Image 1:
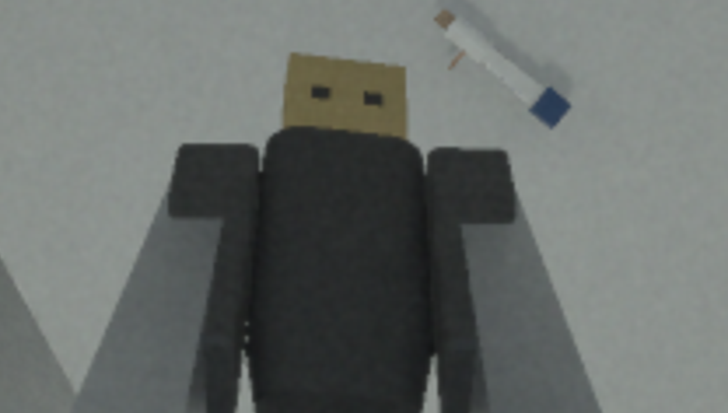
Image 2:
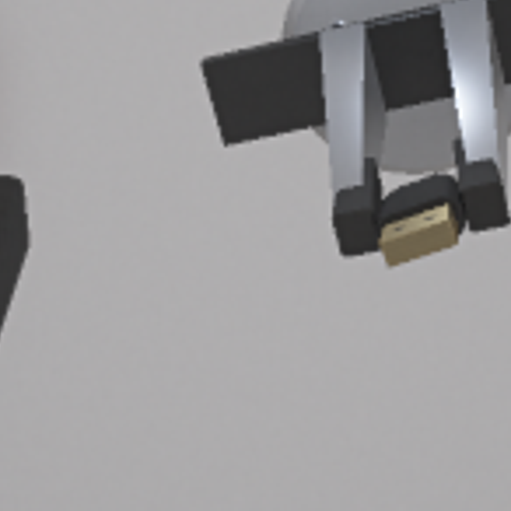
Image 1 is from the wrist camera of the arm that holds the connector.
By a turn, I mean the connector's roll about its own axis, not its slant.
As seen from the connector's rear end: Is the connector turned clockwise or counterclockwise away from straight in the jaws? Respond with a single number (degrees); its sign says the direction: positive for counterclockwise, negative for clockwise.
-7.8

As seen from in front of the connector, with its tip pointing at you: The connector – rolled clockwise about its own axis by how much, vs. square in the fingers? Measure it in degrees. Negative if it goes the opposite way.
-7.8

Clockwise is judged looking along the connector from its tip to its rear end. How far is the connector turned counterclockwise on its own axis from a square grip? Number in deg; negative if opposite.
7.8

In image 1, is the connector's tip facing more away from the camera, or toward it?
Away
